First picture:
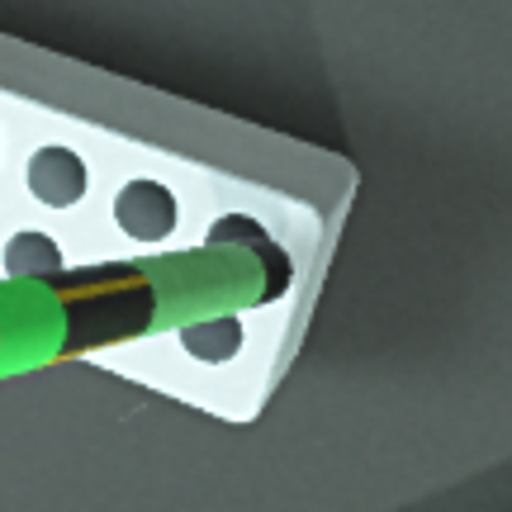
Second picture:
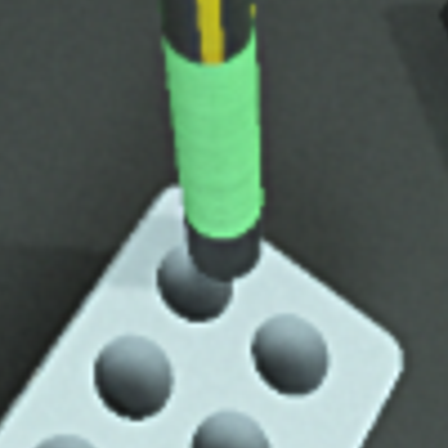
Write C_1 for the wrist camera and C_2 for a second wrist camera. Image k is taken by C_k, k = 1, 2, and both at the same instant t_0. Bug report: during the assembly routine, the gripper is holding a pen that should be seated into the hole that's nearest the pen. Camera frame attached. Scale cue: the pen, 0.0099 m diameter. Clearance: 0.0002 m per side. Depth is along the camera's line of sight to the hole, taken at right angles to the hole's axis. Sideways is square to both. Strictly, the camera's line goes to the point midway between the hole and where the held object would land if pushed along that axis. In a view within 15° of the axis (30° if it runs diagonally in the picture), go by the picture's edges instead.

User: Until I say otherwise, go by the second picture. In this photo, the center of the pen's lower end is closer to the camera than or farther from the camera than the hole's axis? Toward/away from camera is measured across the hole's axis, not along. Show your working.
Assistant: The second picture: leading end at (225, 246), hole at (195, 282)
The first picture: leading end at (261, 270), hole at (238, 246)
Let g be the gap along the axis, d the offset away from the second picture's camera, and s the offset to the right in the second picture
s ≈ 0.9 mm
In the second picture it looks 5.8 mm out along the axis: 0.4 g + 0.92 d = 5.8
In the first picture it looks 0.6 mm out along the axis: 0.39 g - 0.33 d + 0.86 s = 0.6
Solving: g = 3.6 mm, d = 4.8 mm
So: farther
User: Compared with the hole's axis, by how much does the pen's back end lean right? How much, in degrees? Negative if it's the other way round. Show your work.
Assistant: Leading end at (225, 246)
50 mm back along its center line: (211, 66)
If it were straight, that would be at (327, 78)
The difference has a component of 105.4 px left
At about 9.3 px/mm, that's 105.4 / 9.3 = 11.3 mm
Its back end leans asin(11.3 / 50) = 13° that way, so its leading end points right
So: -13
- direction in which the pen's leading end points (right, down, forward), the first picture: [0.50, 0.00, 0.87]
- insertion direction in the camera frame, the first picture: [0.45, -0.25, 0.86]
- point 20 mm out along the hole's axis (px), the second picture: (230, 224)
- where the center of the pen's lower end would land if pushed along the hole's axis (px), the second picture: (219, 257)
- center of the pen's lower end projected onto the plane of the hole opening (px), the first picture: (267, 262)
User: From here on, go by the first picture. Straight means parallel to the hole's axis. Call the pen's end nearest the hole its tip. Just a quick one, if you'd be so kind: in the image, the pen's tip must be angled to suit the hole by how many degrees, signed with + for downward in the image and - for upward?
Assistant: -14°
